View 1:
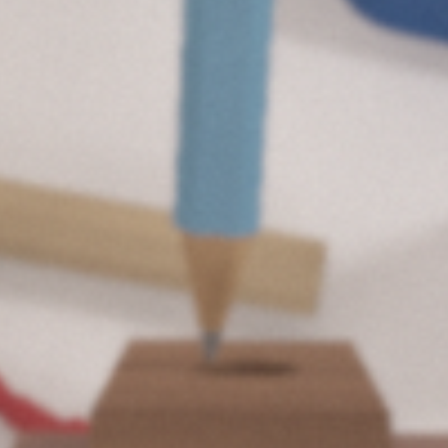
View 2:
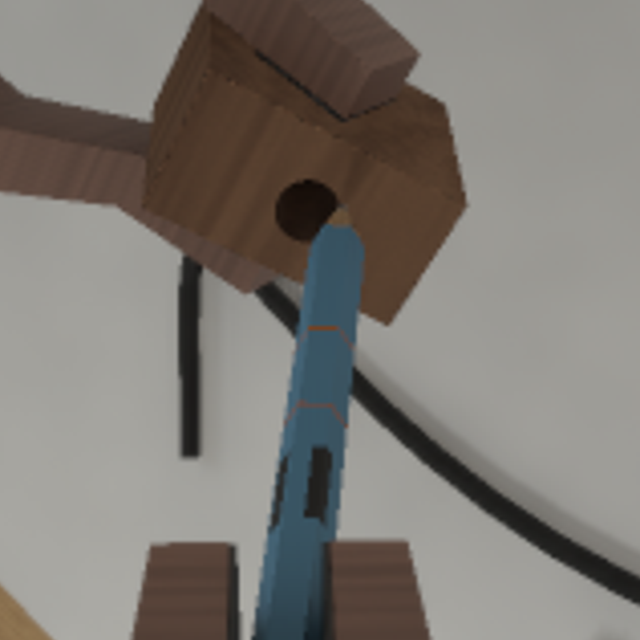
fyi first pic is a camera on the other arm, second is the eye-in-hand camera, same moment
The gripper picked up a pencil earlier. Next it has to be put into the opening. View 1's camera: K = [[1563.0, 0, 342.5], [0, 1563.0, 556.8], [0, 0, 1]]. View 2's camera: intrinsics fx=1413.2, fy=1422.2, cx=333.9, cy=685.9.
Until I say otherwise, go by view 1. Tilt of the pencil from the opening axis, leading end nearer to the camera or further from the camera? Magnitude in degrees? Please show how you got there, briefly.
If it were straight, the pencil would be seen about 82° from end-on
It's seen about 77° from end-on
Its rear end leans 82 - 77 = 5° nearer to the camera, so its leading end points further from the camera
Final answer: further, 5 degrees
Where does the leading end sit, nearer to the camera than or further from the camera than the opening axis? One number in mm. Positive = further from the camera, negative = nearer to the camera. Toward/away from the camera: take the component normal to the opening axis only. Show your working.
View 1: leading end at (209, 360), opening at (245, 368)
View 2: leading end at (342, 206), opening at (307, 211)
Let g be the gap along the axis, d the offset away from view 1's camera, and s the offset to the right in view 1
s ≈ -3.3 mm
In view 1 it looks 0.8 mm out along the axis: 0.99 g + 0.15 d = 0.8
In view 2 it looks 5.2 mm across the axis (right is positive): 0.86 d - 0.51 s = 5.2
Solving: g = 0.2 mm, d = 4.1 mm
Final answer: 4.1
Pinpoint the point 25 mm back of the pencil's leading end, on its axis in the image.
(224, 78)
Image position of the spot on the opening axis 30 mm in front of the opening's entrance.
(243, 17)
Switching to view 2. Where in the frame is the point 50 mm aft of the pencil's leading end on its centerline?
(318, 404)
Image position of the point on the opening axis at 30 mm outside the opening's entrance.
(313, 319)
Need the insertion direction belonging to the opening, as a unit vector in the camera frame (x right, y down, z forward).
[-0.04, -0.71, 0.70]
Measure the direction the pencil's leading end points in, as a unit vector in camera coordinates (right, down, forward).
[0.07, -0.72, 0.69]
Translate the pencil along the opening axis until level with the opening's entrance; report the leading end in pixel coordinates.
(342, 205)
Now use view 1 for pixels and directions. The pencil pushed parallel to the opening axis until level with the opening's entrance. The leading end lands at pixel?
(209, 362)
